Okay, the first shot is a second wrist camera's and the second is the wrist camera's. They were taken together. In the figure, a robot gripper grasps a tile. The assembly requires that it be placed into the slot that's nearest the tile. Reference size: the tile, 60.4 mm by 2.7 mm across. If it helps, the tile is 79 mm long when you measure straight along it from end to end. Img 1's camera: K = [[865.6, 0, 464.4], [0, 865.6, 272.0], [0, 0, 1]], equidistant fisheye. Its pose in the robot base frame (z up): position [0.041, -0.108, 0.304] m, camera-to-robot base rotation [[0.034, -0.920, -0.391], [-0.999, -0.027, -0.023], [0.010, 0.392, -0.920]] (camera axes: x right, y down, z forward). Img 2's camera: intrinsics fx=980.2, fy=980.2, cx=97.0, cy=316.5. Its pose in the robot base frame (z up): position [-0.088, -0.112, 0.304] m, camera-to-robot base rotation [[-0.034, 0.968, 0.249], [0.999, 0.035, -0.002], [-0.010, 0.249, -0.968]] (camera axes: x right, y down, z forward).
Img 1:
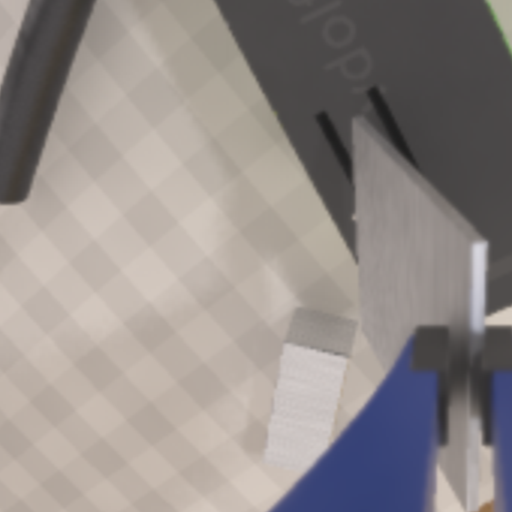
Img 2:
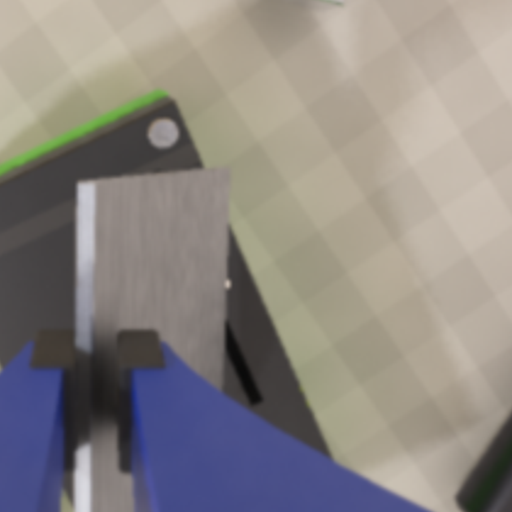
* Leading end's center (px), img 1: (361, 228)
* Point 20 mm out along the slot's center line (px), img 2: (215, 313)
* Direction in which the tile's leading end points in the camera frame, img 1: [-0.37, -0.42, 0.83]
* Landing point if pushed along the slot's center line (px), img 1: (366, 210)
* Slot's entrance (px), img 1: (371, 210)

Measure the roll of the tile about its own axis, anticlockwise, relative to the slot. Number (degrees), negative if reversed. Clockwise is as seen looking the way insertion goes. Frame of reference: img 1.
-25

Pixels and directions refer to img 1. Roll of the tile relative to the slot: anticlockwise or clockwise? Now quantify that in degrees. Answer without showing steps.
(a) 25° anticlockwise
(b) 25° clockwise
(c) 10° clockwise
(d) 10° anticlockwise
b

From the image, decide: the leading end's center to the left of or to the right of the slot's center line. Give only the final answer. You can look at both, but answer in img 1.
Left

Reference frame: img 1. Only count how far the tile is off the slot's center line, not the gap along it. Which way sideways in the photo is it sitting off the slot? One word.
left
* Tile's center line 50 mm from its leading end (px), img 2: (146, 351)
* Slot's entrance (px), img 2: (206, 292)
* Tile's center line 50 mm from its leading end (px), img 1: (424, 318)
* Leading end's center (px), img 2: (219, 305)
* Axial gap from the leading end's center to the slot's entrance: 14 mm
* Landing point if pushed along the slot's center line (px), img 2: (213, 291)

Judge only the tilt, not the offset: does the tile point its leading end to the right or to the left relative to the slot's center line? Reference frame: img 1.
Left

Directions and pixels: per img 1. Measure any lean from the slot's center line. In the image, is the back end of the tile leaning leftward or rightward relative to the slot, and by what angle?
Rightward, 21°
